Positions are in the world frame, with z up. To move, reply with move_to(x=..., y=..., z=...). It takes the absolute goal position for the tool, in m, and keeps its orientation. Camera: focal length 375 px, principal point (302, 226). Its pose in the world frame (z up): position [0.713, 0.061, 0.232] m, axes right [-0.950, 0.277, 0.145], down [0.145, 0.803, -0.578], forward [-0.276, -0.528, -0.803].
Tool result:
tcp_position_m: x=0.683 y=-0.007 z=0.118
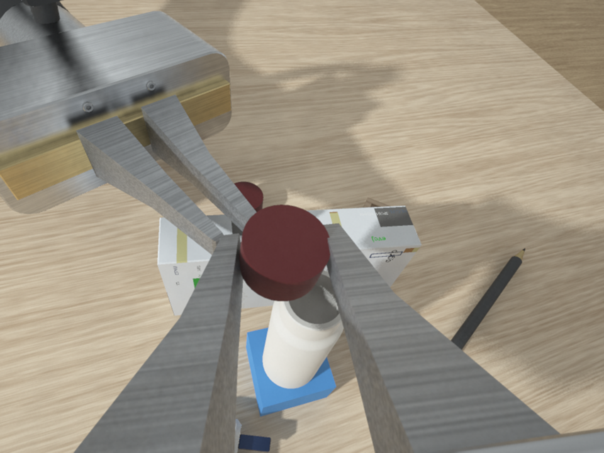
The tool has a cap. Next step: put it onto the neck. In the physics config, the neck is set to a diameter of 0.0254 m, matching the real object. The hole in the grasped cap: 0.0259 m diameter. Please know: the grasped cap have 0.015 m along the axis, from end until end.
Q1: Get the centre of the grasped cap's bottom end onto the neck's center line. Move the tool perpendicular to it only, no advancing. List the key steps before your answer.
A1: Now at x=0.683 y=-0.007 z=0.118
Move by x=-0.013 y=0.009 z=0.000
x: 0.683 - 0.013 = 0.670
y: -0.007 + 0.009 = 0.002
z: 0.118 + 0.000 = 0.118
Final answer: move_to(x=0.670, y=0.002, z=0.118)
